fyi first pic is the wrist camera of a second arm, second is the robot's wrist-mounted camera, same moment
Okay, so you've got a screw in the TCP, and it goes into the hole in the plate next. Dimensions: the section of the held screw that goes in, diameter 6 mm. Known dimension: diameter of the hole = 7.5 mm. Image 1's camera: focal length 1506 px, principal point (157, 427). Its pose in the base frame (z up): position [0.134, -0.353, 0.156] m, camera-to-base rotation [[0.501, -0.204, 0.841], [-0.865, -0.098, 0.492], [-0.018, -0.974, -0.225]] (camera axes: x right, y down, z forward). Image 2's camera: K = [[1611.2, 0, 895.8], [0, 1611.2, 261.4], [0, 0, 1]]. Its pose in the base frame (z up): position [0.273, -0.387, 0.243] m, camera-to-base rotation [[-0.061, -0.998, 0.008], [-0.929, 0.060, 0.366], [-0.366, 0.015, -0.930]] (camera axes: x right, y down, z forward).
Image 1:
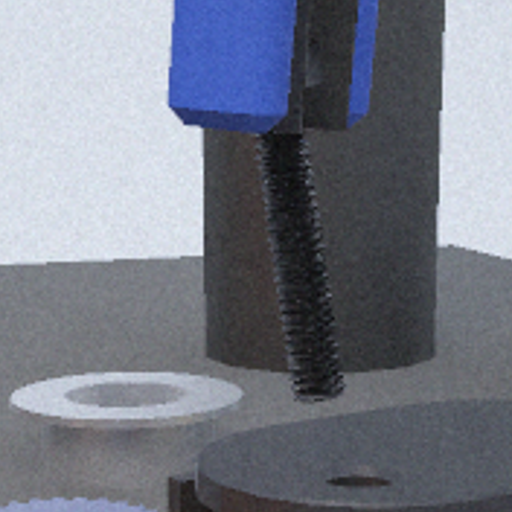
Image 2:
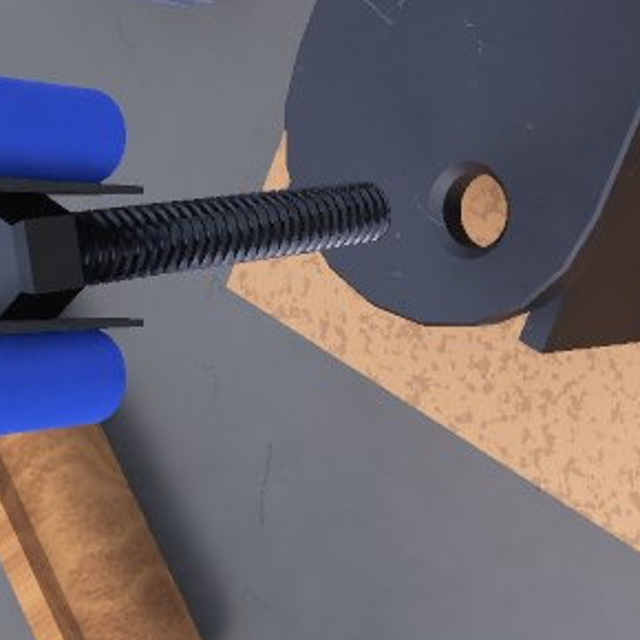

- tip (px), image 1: (319, 395)
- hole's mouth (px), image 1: (358, 476)
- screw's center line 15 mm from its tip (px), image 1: (298, 260)
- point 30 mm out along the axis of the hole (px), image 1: (362, 198)
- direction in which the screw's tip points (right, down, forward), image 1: [0.17, 0.95, 0.25]
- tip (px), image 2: (369, 211)
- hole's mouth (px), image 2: (468, 210)
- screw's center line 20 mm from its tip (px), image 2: (185, 235)
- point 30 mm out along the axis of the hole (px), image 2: (236, 204)
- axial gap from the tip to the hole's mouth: 9 mm
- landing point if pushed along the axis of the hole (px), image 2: (427, 213)
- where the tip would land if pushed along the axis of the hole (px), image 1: (318, 470)

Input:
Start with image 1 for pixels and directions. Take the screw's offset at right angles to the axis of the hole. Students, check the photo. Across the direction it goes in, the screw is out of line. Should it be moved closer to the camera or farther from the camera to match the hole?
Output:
Closer

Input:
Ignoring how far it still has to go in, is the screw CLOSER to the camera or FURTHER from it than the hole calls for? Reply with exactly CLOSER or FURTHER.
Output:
FURTHER

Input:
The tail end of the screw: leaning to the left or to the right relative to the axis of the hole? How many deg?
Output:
9° left

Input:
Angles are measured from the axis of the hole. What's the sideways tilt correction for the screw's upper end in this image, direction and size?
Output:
Right, 9°

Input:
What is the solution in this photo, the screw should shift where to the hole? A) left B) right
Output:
B

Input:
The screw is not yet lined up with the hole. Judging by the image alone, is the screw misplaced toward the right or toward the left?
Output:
Toward the left

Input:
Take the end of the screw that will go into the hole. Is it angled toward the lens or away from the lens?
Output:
Away from the lens

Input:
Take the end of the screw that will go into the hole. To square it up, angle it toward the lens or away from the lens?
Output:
Toward the lens

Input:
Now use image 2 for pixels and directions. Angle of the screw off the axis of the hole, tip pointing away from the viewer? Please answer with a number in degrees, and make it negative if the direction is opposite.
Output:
-6

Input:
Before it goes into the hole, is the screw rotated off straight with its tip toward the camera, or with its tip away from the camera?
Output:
It's rotated with its tip toward the camera.
